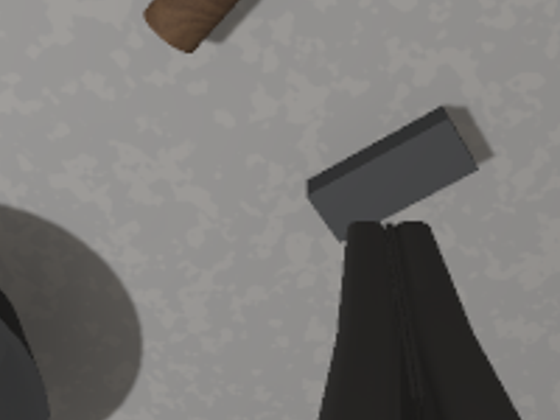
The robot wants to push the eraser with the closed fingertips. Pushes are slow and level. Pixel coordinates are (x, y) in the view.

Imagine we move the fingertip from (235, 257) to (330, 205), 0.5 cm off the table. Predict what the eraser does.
It slides along with almost no turn.
